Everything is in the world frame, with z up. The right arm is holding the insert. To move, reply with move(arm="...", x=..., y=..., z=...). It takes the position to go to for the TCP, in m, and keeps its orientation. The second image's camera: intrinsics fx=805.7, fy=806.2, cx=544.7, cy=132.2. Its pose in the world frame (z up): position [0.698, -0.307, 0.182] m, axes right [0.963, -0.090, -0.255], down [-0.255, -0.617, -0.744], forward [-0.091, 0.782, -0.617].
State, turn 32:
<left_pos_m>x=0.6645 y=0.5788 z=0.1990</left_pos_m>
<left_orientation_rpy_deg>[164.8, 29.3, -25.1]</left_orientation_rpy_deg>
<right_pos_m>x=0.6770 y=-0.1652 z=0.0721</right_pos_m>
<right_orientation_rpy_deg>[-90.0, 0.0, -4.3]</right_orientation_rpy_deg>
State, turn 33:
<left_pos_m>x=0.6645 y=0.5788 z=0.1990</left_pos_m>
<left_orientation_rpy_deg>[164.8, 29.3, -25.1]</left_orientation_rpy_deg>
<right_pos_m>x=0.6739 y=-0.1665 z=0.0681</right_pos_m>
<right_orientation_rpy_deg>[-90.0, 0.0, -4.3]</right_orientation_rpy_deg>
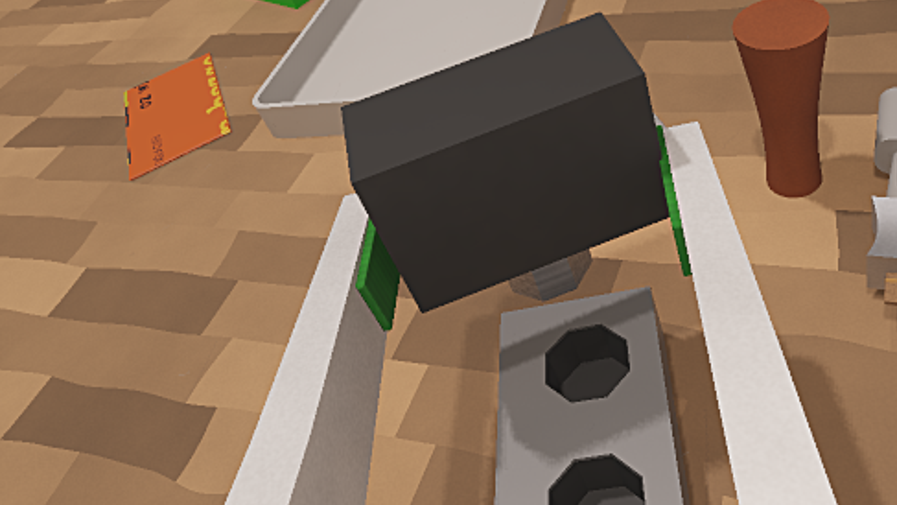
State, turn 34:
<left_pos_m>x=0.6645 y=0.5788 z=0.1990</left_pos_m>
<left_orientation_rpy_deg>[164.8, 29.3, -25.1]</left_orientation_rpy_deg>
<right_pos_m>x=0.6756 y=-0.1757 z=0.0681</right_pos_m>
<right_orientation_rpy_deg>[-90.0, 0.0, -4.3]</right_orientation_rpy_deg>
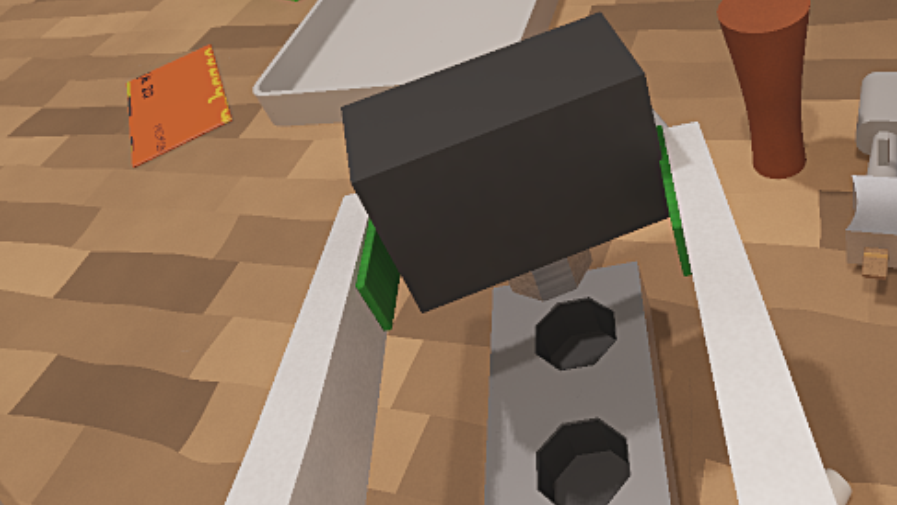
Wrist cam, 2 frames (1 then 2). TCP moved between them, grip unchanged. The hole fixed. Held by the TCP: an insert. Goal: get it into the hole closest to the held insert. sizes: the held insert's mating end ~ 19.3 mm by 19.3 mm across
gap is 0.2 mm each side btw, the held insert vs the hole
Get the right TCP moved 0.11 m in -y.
move(arm="right", x=0.6756, y=-0.2857, z=0.0681)
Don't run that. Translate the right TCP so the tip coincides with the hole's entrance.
move(arm="right", x=0.6756, y=-0.1756, z=0.0424)
